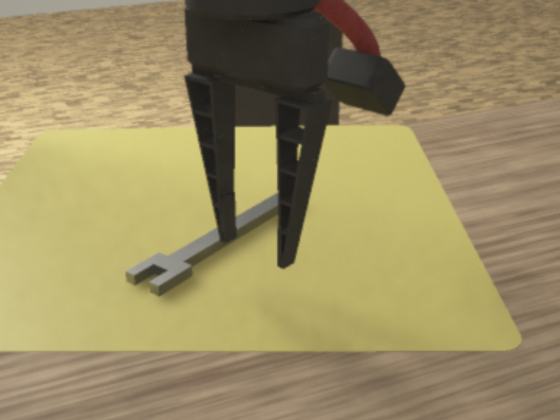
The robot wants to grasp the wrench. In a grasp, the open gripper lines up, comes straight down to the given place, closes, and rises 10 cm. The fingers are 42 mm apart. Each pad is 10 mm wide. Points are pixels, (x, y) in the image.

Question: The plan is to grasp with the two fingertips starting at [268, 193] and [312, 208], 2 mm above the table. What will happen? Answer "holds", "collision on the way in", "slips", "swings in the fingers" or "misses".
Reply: holds
